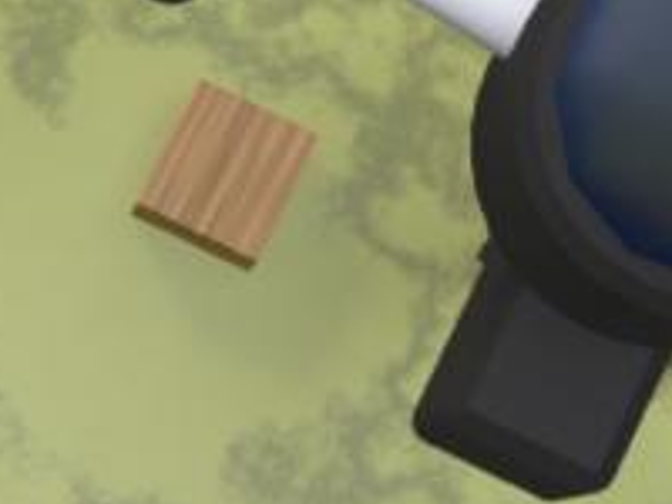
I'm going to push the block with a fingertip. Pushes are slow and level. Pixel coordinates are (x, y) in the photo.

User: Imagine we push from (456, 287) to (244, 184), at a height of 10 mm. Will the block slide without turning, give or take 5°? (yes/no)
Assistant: yes
